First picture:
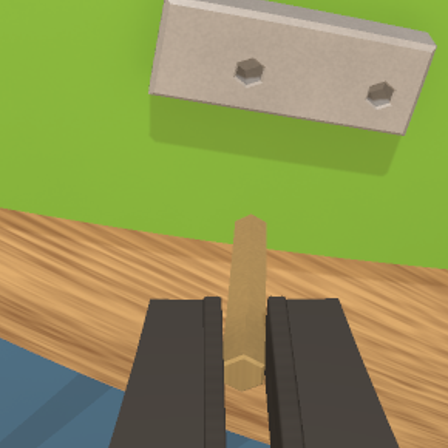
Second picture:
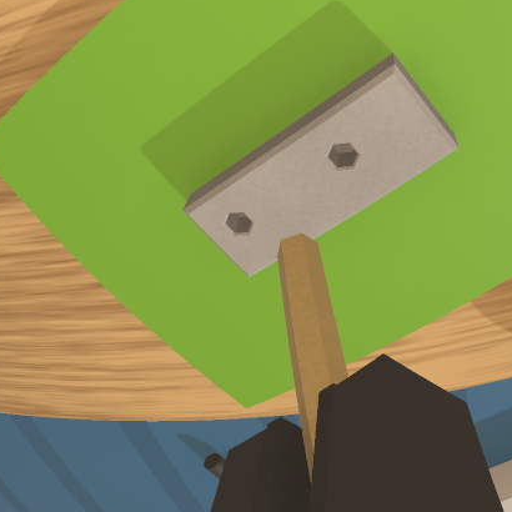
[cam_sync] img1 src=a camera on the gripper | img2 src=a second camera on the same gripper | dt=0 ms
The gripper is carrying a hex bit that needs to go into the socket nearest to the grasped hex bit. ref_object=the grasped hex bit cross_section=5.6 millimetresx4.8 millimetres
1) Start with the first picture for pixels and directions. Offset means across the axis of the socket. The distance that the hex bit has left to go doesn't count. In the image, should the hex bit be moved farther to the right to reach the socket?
Yes

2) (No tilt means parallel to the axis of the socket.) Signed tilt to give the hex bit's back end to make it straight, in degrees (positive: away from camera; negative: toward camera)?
+12°

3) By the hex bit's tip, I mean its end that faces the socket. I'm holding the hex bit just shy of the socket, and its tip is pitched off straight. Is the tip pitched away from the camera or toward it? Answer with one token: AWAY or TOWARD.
AWAY

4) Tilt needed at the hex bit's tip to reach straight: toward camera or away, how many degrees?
Toward, 12°

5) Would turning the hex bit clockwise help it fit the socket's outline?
Yes.

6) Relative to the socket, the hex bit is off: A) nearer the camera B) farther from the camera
B

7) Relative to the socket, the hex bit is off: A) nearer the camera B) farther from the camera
B

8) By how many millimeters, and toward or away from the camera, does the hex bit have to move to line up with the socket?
7.2 mm toward the camera.

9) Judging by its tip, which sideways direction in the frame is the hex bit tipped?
Right
